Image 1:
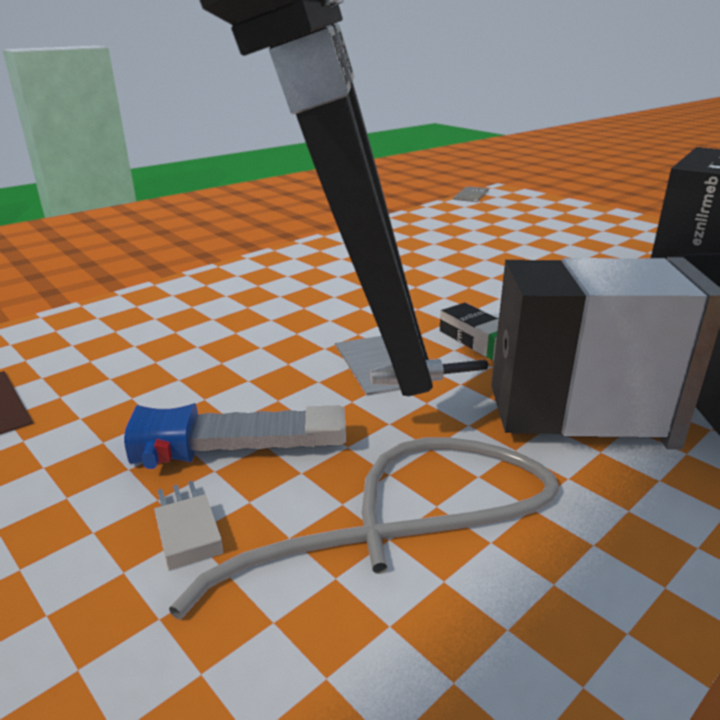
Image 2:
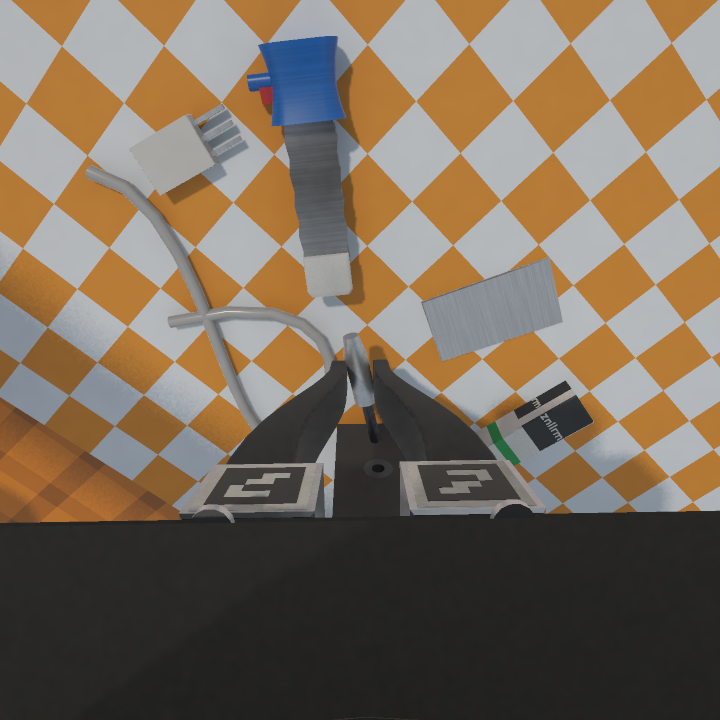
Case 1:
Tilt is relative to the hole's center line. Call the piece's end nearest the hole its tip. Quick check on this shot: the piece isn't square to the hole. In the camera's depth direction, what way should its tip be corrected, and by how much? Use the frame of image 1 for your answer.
Toward the camera, 9°
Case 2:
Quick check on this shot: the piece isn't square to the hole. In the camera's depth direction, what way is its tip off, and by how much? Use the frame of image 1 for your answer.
Away from the camera, 9°
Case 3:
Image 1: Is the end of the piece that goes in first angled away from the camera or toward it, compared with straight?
away
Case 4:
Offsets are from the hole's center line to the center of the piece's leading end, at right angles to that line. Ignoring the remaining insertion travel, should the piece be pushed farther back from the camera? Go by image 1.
No.
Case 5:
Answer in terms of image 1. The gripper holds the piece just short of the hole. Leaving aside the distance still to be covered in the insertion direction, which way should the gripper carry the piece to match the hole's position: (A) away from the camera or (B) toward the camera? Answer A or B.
B
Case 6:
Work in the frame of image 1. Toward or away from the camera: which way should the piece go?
Toward the camera
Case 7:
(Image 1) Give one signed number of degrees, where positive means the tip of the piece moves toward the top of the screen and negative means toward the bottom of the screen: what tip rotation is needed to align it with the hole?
-6
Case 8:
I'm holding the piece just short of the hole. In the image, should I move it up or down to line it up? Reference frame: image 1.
up
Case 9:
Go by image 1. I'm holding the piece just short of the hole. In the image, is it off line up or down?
down
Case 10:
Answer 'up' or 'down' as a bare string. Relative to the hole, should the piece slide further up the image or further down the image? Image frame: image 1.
up
